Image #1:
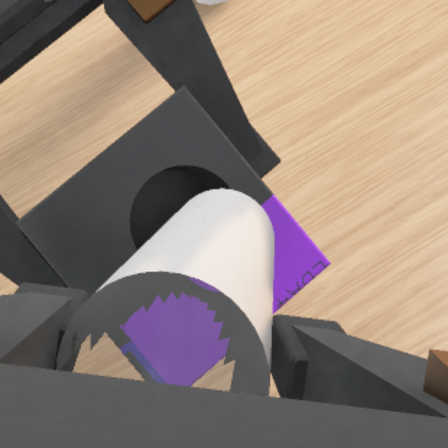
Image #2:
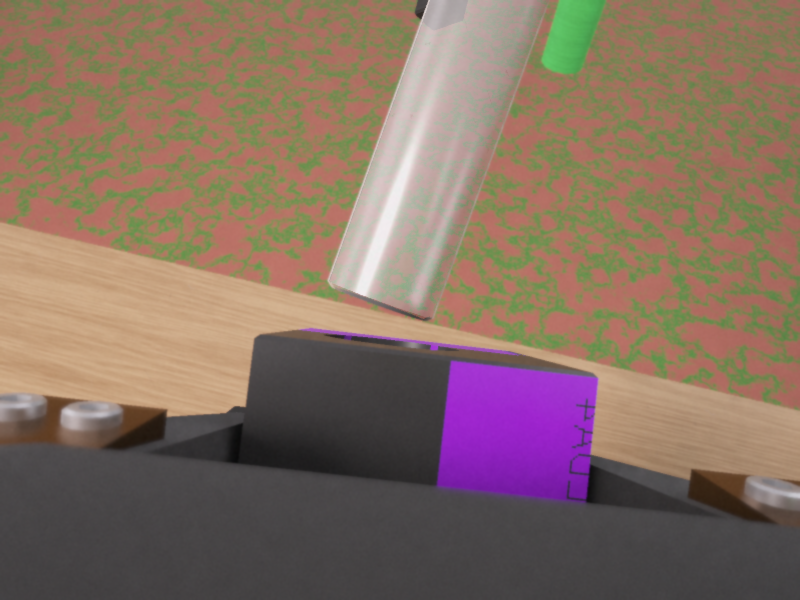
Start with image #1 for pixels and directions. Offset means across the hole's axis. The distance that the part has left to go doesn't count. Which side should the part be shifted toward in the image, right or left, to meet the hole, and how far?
Left, 8 mm
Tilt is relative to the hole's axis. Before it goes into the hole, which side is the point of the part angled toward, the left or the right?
It's angled toward the right.
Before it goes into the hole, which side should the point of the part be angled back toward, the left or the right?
It should be angled back toward the left.
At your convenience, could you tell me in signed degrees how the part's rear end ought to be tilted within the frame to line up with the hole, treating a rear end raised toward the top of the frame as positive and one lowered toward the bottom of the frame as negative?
+5.6°
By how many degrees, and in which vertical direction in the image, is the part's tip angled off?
5.6° up
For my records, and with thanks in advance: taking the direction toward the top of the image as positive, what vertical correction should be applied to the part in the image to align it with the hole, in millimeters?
+4 mm
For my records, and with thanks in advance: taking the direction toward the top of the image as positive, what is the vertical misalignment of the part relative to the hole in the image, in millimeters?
-4 mm
